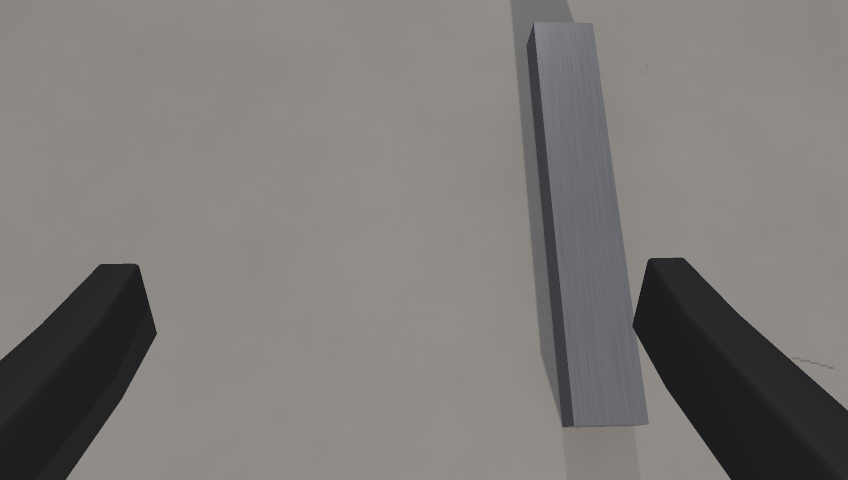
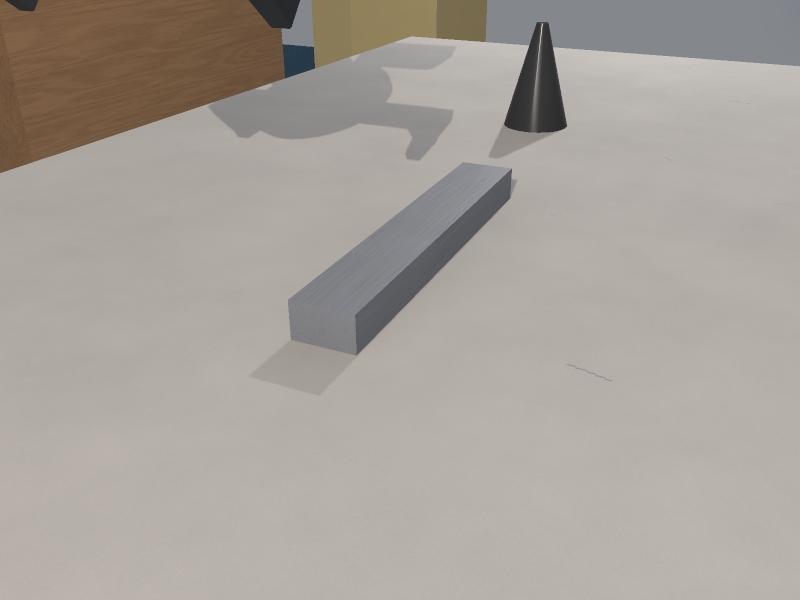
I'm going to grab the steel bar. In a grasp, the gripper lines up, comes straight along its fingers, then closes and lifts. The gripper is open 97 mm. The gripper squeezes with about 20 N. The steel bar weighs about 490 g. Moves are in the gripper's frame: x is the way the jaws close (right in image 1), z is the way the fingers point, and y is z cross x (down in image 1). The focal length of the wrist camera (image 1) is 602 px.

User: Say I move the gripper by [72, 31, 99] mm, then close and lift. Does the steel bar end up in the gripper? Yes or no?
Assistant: Yes

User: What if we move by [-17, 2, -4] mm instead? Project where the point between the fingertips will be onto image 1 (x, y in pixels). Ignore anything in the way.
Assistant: [308, 316]

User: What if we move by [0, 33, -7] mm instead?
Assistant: [399, 443]

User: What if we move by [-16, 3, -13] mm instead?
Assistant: [309, 354]

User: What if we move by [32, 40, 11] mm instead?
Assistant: [527, 400]

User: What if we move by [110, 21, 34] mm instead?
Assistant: [803, 282]

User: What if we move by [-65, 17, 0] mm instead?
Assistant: [83, 370]

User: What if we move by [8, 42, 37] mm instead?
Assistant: [427, 341]

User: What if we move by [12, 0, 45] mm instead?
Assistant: [443, 196]
